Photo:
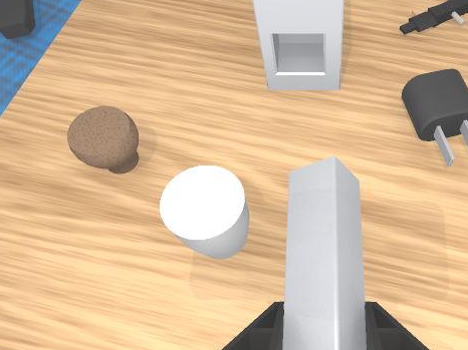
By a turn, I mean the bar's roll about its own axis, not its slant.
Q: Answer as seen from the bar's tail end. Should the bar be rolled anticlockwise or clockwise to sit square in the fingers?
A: Clockwise
